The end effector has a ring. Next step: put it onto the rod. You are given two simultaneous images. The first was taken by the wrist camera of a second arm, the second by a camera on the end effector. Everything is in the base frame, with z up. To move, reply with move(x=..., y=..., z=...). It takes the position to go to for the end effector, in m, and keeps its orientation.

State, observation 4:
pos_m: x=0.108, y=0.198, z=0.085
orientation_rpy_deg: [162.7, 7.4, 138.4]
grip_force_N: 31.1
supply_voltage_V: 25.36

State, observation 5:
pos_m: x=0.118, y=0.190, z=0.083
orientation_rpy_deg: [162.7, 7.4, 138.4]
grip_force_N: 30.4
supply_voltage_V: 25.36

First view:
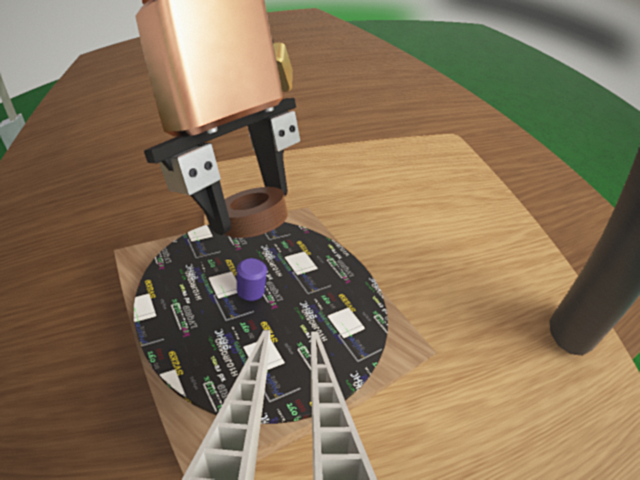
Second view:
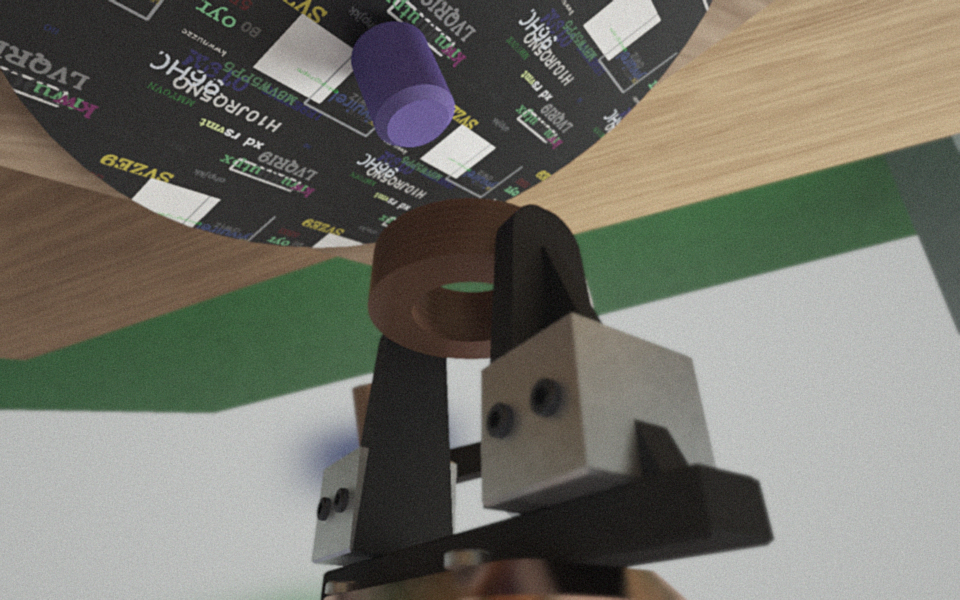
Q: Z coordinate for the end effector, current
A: 0.083

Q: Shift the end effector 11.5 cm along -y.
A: move(x=0.118, y=0.075, z=0.083)
